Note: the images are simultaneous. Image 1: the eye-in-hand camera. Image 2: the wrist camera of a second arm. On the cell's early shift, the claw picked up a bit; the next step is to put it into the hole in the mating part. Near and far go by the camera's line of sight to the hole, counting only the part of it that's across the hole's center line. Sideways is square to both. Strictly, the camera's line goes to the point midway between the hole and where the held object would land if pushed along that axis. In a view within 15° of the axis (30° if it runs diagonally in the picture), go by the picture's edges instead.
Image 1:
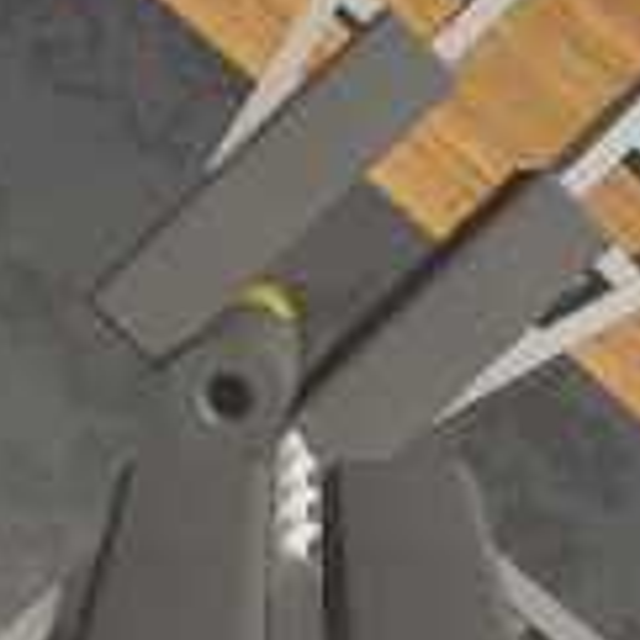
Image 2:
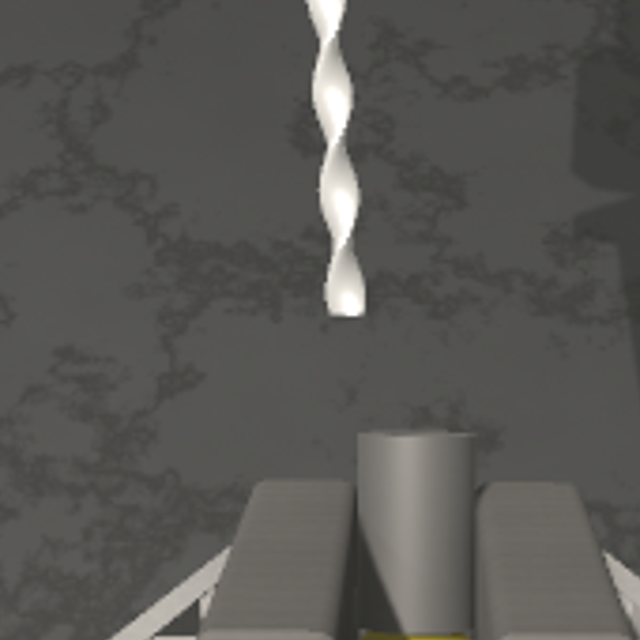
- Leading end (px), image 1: (295, 451)
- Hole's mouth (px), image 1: (226, 398)
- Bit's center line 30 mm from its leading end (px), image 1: (296, 578)
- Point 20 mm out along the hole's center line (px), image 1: (189, 465)
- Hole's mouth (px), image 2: (417, 433)
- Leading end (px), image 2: (347, 314)
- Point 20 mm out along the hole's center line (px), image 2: (418, 197)
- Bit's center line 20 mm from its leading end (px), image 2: (331, 71)
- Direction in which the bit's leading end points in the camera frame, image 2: [0.06, 1.00, 0.00]
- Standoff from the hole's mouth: 9.9 mm
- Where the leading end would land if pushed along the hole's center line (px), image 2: (345, 435)
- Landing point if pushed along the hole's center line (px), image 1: (308, 419)
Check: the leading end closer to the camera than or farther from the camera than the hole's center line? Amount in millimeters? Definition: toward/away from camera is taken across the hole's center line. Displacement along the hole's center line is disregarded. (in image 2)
Closer, 3.7 mm
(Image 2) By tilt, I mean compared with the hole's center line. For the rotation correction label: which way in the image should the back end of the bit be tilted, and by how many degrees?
Right, 4°
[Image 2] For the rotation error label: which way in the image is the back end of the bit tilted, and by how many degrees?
Left, 4°
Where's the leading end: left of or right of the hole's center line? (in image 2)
Left
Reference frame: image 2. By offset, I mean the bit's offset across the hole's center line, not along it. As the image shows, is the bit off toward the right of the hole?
No
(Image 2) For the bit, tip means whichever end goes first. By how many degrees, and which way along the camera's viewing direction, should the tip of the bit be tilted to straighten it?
4° toward the camera
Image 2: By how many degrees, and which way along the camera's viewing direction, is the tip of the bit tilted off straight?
4° away from the camera
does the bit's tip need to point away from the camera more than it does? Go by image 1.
no
